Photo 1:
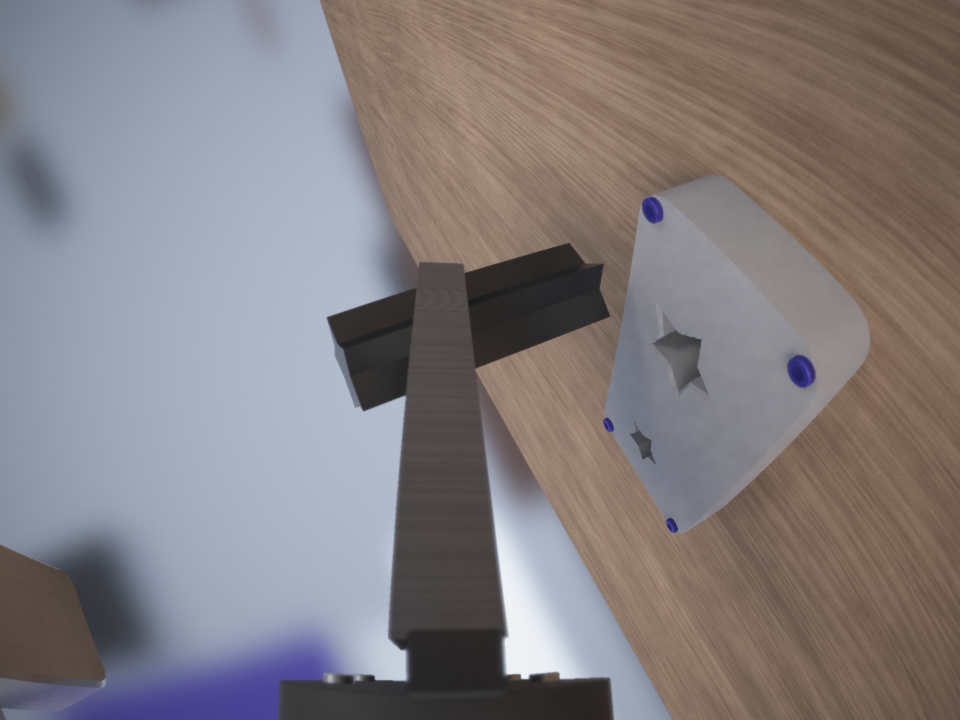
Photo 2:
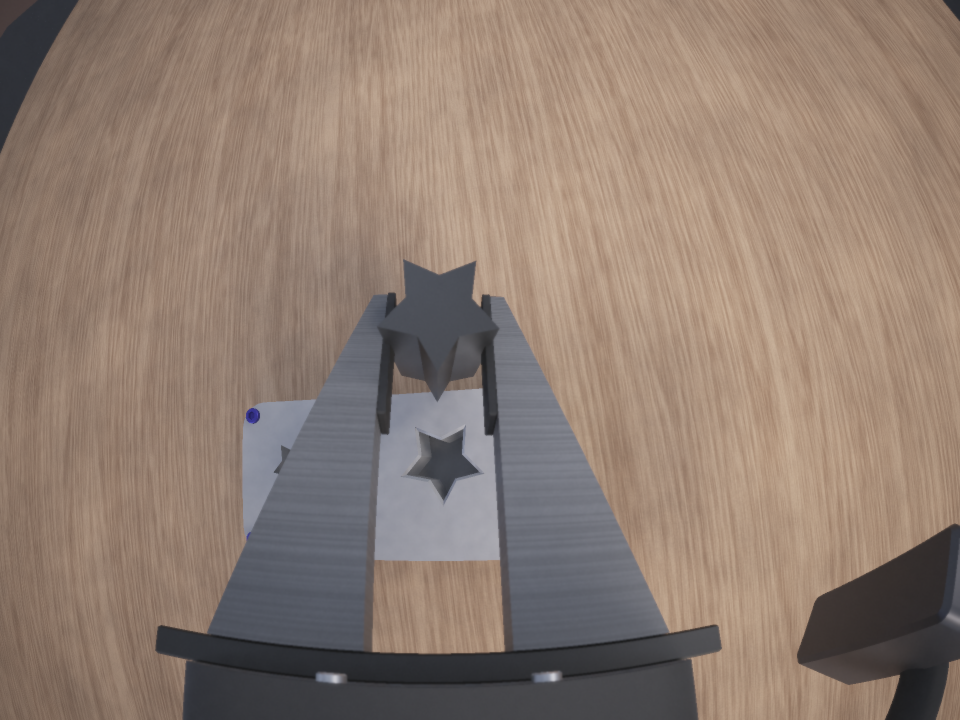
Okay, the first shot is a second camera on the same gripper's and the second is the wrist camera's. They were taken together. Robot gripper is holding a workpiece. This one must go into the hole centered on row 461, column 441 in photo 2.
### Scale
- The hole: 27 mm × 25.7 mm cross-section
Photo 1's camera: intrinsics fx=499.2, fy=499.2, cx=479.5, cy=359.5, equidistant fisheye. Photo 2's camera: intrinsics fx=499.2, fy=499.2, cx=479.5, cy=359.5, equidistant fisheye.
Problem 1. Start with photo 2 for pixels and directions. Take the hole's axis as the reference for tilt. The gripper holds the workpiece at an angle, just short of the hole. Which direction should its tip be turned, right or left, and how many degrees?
Right, 13.0 degrees
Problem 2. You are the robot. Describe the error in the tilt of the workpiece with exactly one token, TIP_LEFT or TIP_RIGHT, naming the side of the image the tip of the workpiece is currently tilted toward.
TIP_LEFT
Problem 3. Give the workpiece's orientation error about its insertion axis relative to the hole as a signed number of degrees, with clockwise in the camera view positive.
2.8°
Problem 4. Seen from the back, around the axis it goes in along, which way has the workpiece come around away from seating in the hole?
Clockwise
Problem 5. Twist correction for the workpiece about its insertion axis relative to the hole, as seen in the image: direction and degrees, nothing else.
counterclockwise 2.8°
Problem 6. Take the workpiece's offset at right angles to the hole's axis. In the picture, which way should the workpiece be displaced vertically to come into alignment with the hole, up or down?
Down
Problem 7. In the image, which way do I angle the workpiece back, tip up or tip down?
Tip down
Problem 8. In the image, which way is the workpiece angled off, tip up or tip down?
Tip up
